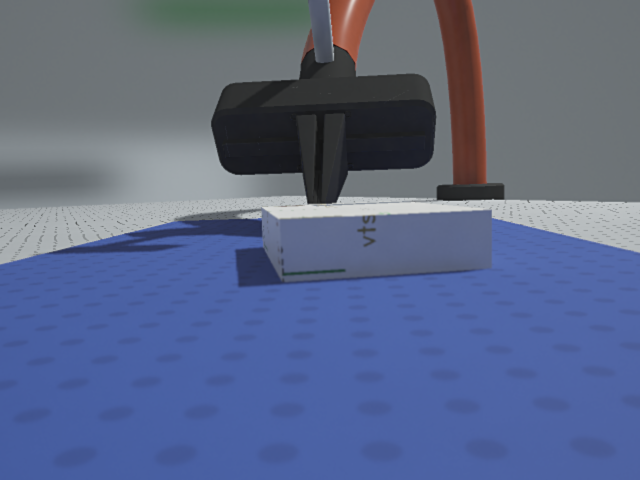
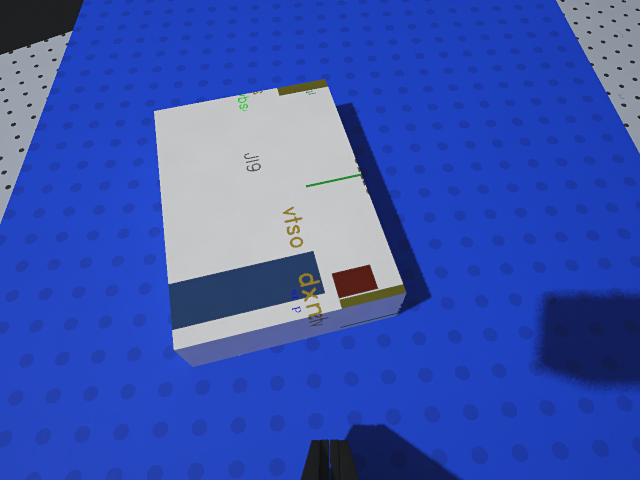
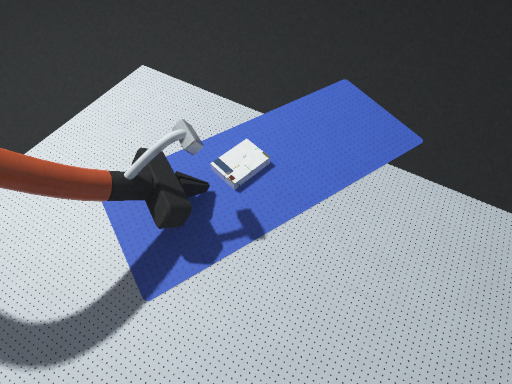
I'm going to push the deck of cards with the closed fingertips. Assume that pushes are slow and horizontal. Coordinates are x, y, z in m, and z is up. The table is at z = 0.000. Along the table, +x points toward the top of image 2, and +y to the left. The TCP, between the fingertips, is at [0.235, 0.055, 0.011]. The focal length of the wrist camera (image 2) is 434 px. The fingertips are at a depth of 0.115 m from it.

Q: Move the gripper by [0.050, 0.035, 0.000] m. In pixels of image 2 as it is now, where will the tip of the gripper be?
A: [220, 286]

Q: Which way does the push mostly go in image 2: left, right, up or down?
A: up

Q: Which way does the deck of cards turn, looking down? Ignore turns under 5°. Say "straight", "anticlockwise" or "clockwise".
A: clockwise

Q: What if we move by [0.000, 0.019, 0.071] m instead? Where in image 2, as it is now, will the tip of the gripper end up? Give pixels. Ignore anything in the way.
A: [175, 427]
